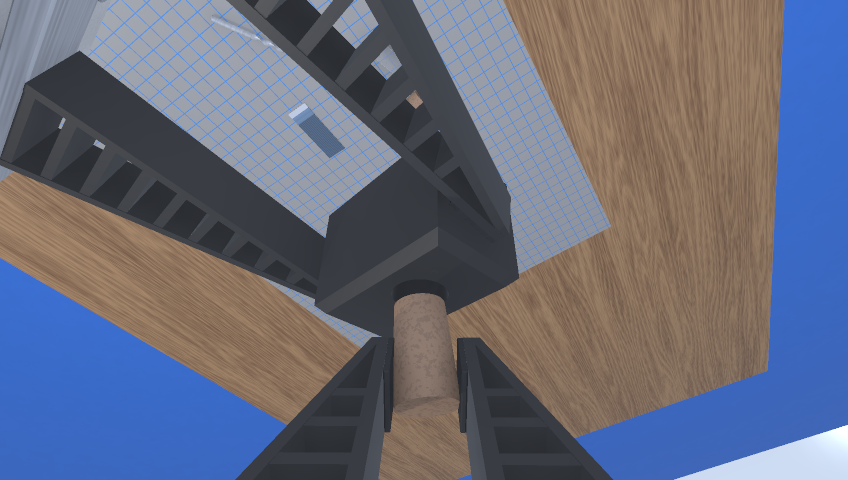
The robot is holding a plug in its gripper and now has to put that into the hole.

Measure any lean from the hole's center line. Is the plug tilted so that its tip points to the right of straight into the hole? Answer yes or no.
no
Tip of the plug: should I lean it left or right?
Right.
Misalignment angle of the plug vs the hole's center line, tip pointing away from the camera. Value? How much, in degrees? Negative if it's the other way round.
-1.5
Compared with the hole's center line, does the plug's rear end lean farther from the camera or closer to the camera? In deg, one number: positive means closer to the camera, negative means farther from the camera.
-1.5
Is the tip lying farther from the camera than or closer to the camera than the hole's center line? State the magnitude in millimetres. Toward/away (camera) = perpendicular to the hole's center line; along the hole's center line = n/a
0 mm
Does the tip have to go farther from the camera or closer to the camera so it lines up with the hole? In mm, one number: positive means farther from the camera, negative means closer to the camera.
0
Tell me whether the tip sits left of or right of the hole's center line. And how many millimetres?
0 mm
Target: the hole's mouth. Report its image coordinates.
[419, 294]
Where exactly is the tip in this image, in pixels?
[419, 306]
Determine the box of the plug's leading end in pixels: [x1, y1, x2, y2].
[394, 293, 444, 317]
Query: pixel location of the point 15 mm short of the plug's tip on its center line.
[424, 369]
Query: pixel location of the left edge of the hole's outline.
[391, 294]
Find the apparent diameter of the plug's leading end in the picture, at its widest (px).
51
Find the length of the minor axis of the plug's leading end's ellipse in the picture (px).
24
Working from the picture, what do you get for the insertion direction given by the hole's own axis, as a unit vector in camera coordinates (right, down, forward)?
[0.00, -0.79, 0.61]
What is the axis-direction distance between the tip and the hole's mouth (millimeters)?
3
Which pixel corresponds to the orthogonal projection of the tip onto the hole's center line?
[419, 305]
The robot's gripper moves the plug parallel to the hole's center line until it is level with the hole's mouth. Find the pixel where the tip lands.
[419, 294]
